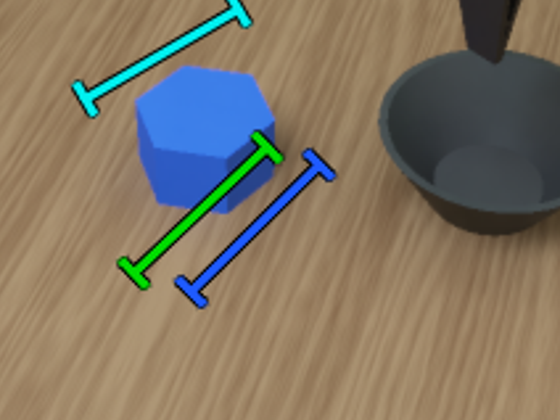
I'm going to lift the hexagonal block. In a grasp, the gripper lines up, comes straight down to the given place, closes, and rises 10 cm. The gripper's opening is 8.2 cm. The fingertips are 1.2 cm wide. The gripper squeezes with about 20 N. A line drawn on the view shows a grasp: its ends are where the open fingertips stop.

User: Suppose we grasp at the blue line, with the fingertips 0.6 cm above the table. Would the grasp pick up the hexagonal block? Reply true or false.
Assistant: false
